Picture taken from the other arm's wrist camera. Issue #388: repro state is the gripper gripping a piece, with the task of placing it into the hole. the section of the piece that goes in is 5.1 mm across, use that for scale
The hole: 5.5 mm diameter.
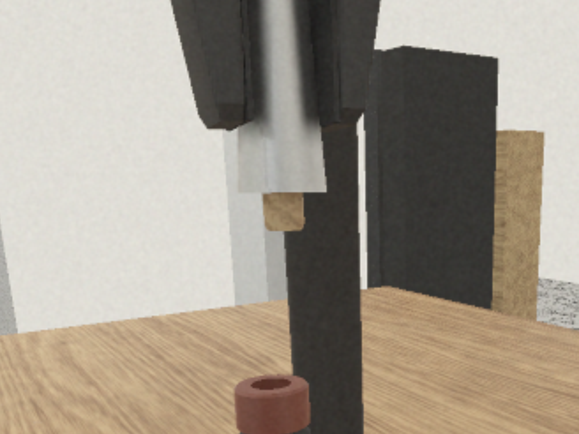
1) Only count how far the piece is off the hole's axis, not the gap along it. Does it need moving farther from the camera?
Yes.

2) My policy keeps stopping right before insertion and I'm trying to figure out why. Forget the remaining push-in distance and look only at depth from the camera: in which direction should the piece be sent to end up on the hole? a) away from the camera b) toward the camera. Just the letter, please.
a

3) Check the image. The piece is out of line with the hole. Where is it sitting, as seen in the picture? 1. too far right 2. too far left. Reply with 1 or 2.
1

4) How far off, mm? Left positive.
-2.9 mm

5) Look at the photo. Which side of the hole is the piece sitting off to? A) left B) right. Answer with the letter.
B
